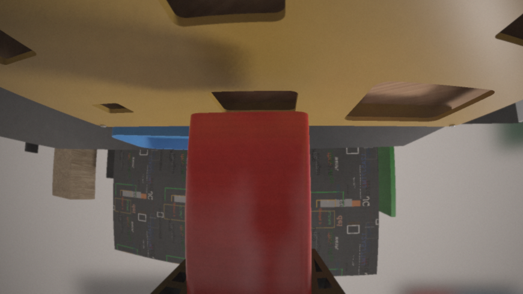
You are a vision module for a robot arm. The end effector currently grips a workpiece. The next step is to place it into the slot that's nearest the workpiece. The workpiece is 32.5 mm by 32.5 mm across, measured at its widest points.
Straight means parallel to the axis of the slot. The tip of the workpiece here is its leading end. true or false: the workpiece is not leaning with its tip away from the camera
false

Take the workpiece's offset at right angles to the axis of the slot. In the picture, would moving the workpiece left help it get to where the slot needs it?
No

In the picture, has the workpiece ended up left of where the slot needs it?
Yes

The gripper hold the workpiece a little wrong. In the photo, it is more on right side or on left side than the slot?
Left side

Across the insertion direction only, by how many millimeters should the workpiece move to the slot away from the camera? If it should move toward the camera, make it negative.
+22 mm

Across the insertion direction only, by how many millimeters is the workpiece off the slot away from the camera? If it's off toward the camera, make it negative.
-22 mm

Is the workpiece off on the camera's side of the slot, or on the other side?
the camera's side
